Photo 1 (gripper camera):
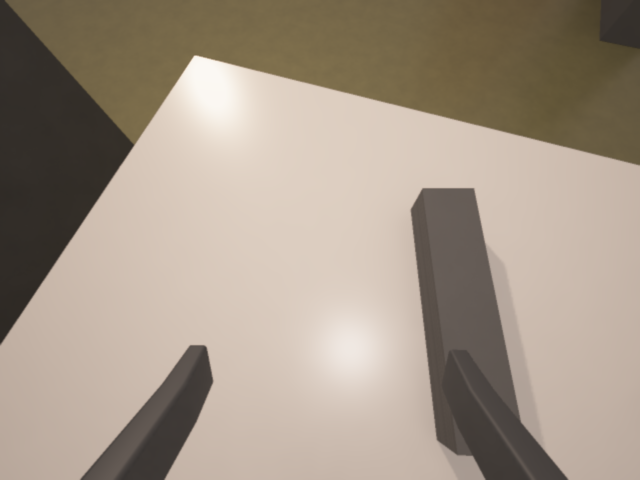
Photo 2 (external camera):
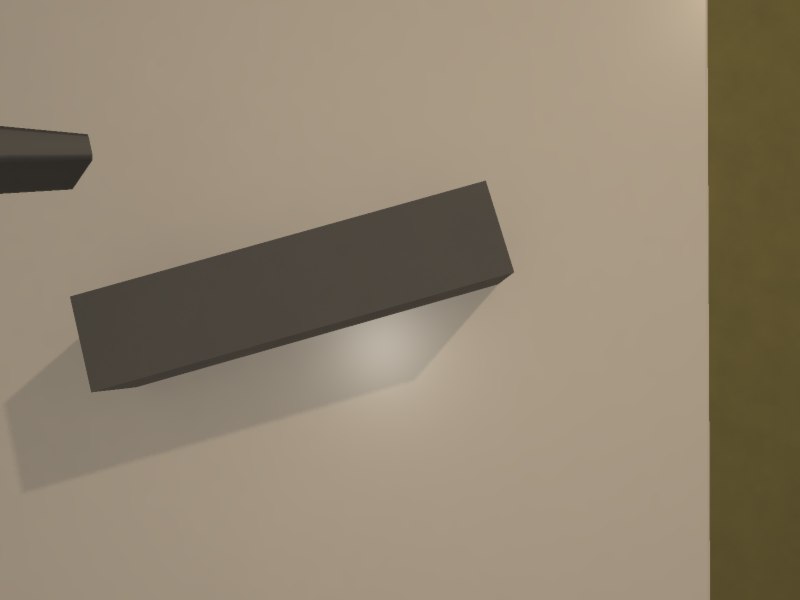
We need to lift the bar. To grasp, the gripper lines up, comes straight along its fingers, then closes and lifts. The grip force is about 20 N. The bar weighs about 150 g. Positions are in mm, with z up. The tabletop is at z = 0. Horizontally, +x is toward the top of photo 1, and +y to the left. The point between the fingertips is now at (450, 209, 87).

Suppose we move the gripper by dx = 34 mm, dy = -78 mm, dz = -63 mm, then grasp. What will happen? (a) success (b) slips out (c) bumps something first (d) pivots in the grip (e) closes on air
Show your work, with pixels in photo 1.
Open fingertips: (383, 303) and (531, 305)
Their height above the table: 24 mm
Way in: clear.
The fingers overlap it by 21 mm from their tips.
Width at the pads: 33 mm
Once gripped, the pads press on it head-on.
Weight: about 150 g
Center of mass: (456, 306)
The pads can hold that.
Answer: a
